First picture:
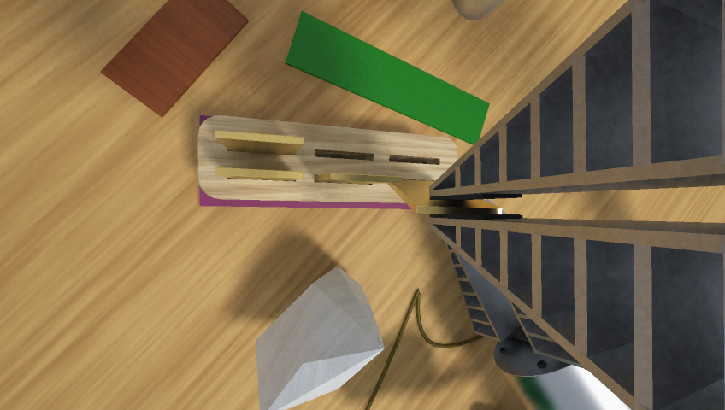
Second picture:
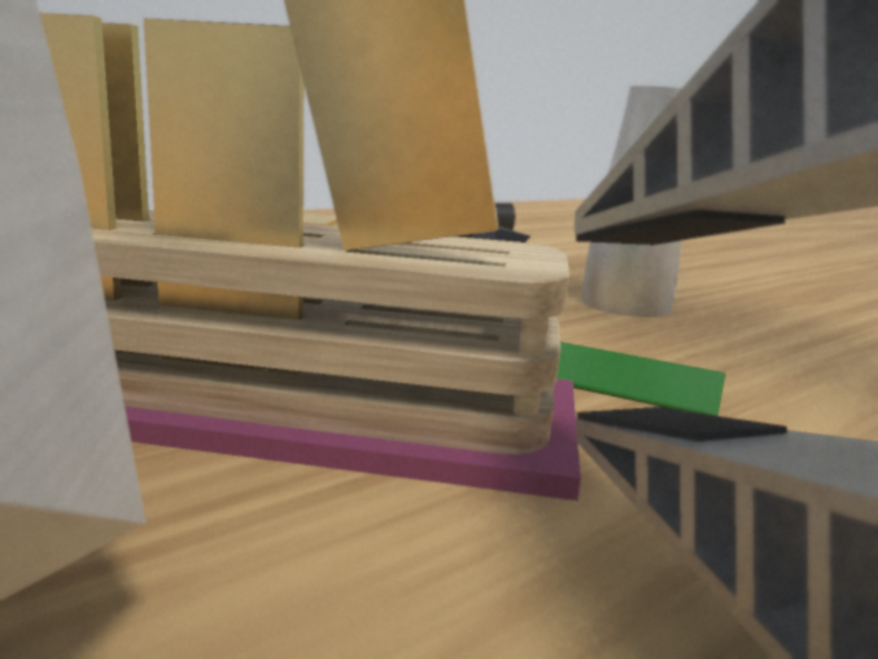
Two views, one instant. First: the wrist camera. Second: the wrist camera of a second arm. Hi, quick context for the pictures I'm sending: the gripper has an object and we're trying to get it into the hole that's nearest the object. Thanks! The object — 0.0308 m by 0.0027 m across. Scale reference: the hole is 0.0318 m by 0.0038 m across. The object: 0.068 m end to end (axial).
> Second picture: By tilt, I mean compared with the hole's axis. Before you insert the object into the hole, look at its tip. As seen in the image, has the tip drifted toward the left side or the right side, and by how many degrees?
The right side, 14 degrees

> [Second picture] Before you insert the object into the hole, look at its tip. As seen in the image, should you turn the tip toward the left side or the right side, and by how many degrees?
The left side, 14 degrees

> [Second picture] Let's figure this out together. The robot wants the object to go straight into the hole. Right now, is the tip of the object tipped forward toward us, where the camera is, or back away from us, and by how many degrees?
Back away from us, 7 degrees.

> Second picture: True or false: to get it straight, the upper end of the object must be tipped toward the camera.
False

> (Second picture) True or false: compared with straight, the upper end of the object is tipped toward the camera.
True

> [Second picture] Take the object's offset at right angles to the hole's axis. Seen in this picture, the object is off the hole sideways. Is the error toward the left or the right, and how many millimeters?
Toward the left, 1 mm
